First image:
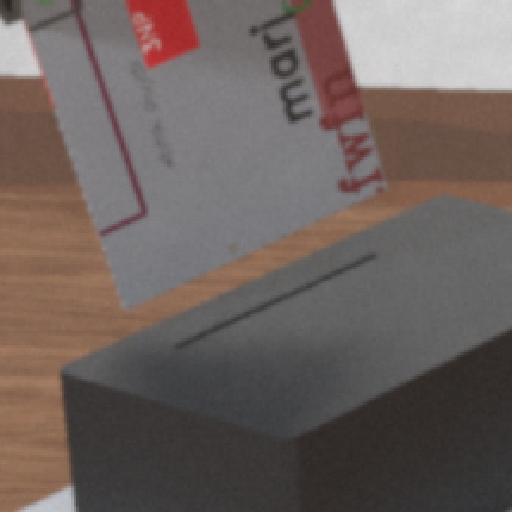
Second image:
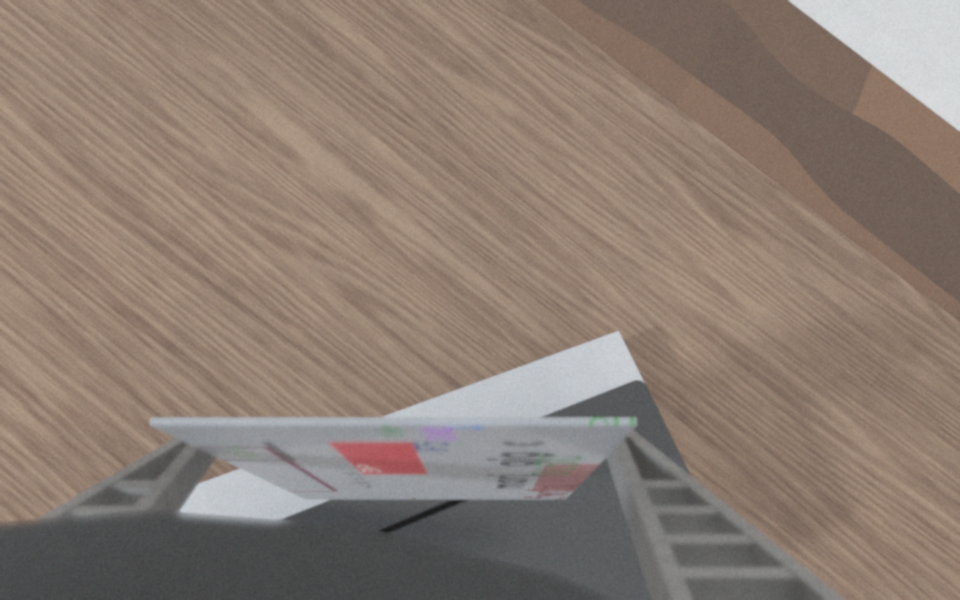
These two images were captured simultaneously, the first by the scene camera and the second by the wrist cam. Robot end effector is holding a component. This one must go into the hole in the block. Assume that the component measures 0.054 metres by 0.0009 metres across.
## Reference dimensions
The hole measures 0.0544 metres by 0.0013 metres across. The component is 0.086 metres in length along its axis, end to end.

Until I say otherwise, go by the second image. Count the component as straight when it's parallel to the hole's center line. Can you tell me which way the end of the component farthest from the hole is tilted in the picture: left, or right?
Left

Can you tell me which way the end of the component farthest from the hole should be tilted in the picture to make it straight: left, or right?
Right

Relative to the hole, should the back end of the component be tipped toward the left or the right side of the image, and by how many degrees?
Toward the right side, 14 degrees

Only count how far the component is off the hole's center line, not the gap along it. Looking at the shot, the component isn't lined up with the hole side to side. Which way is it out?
Left

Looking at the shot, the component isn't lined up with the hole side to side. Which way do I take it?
Right

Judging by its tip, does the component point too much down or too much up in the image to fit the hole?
up

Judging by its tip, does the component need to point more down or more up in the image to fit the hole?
down

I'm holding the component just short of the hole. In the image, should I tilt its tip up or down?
Down

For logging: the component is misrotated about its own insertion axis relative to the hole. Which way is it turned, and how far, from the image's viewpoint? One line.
clockwise 24 degrees

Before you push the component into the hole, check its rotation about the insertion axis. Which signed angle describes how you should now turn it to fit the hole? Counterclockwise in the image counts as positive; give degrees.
+24°
